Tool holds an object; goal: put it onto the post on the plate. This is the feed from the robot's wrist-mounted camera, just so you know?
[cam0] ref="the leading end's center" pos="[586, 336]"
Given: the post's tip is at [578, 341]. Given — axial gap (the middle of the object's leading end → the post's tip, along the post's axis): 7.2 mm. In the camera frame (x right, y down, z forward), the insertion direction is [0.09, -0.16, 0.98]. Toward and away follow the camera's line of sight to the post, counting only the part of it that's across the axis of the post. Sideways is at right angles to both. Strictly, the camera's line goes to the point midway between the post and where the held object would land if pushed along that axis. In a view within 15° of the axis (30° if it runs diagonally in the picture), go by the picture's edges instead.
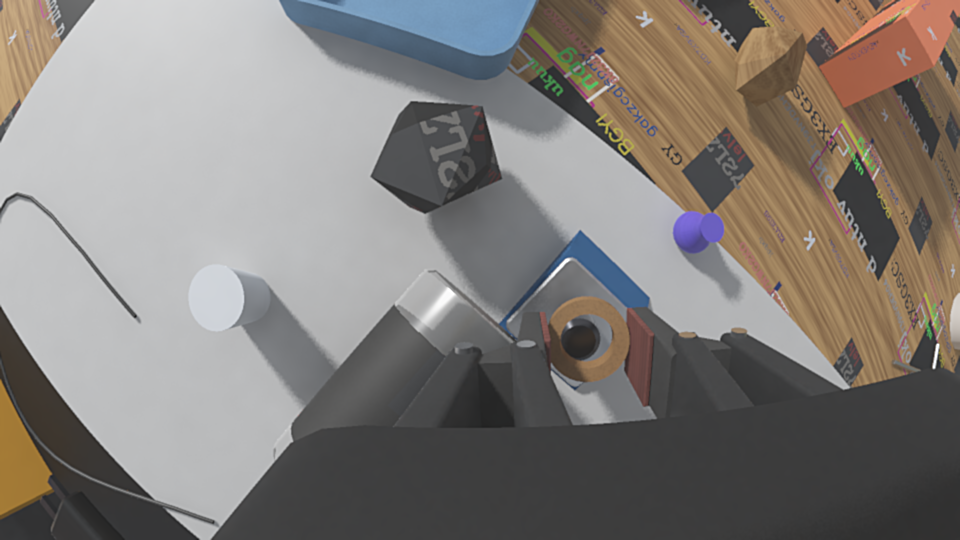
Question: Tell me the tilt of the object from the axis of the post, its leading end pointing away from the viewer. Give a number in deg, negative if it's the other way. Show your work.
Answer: Leading end at [586, 336]
10 mm back along its center line: [587, 342]
If it were straight, that would be at [590, 345]
The difference has a component of 4.0 px toward the viewer
At about 2.94 px/mm, that's 4.0 / 2.94 = 1.4 mm
Its rear end leans asin(1.4 / 10) = 8° that way, so its leading end points away from the viewer
Answer: 8

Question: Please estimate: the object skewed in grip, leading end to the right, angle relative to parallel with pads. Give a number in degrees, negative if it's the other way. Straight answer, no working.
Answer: 6

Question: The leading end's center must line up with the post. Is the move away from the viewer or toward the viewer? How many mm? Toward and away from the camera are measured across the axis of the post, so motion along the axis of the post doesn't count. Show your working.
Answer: Leading end at [586, 336], post at [578, 341]
Gap along the axis ≈ 7.2 mm
Pushed straight on, it lands at [583, 329]
Its miss has a component of 9.5 px toward the viewer
Scale that way ≈ 2.65 px/mm
Offset = 9.5 / 2.65 = 3.6 mm
Answer: 3.6 mm away
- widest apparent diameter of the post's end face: 35 px
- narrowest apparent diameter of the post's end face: 32 px
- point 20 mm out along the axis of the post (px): [585, 362]
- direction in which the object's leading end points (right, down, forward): [0.18, -0.05, 0.98]
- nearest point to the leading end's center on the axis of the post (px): [581, 348]
